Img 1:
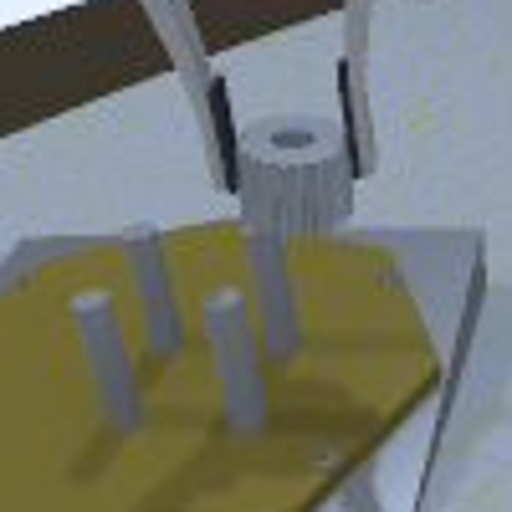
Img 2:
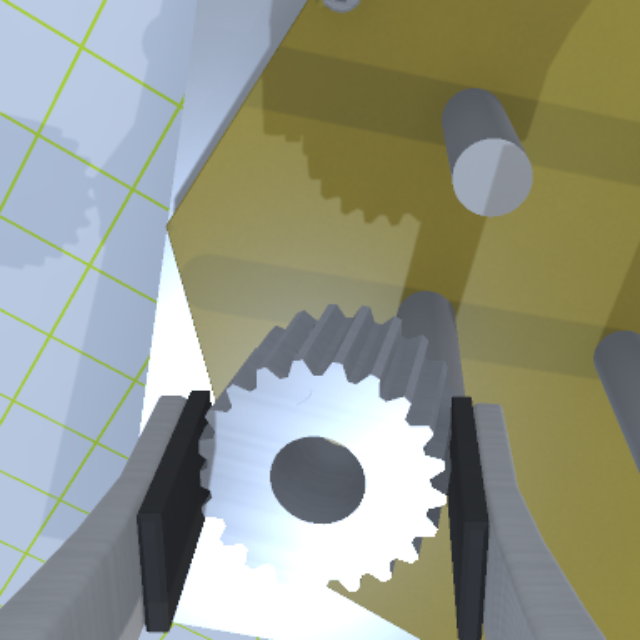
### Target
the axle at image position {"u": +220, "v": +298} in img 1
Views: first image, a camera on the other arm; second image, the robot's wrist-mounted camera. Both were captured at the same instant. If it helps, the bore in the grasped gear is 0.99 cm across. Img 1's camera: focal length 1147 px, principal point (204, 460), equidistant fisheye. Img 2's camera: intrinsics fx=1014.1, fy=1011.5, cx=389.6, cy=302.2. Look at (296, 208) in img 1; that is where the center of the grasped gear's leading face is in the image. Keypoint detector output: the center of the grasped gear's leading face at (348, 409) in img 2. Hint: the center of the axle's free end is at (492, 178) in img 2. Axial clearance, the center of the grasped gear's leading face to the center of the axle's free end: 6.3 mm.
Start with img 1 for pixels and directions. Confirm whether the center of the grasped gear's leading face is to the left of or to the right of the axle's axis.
right
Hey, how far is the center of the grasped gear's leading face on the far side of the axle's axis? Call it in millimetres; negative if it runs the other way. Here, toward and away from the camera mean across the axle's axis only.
24
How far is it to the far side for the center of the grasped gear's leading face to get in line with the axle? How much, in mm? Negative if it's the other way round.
-24
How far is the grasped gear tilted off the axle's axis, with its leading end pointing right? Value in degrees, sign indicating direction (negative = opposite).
-6
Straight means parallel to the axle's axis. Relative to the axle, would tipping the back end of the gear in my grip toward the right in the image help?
No
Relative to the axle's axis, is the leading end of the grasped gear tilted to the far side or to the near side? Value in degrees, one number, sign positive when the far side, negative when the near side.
5
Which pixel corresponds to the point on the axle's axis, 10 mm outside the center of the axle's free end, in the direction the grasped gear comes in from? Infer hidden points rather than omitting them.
(211, 258)
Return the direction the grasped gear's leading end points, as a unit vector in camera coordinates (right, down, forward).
[0.09, 0.73, 0.68]
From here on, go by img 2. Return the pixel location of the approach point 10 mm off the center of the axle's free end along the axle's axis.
(500, 201)
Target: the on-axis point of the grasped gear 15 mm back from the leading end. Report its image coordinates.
(323, 466)
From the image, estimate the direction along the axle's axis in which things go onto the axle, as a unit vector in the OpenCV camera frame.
[0.01, -0.37, 0.93]
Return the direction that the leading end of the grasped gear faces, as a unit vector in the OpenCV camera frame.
[0.13, -0.30, 0.94]
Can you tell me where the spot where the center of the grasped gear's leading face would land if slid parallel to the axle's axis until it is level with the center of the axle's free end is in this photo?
(350, 385)
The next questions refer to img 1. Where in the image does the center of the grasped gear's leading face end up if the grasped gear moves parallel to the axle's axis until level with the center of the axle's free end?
(300, 232)
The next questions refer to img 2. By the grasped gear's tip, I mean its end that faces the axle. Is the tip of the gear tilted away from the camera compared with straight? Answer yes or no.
yes
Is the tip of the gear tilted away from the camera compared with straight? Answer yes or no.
yes
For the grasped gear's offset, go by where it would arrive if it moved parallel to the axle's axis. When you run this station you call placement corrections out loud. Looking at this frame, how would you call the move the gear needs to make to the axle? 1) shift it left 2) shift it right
2
